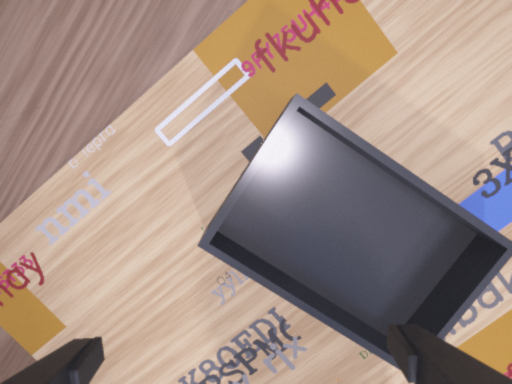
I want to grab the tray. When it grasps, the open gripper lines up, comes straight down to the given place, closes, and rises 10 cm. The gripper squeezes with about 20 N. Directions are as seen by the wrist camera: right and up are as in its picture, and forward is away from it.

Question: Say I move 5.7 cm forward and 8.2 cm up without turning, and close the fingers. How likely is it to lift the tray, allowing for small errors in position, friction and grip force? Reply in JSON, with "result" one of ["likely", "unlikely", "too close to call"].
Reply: {"result": "unlikely"}

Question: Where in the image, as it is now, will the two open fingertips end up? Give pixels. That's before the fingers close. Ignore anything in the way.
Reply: (157, 116) and (340, 108)

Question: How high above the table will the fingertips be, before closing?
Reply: 1.8 cm
